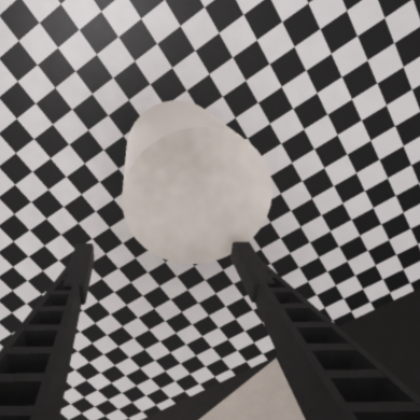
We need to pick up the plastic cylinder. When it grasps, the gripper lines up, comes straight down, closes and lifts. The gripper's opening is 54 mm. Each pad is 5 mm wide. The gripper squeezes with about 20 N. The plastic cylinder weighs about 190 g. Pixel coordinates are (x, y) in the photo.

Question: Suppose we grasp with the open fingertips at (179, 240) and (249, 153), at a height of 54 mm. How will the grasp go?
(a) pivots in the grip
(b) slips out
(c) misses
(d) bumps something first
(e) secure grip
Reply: d
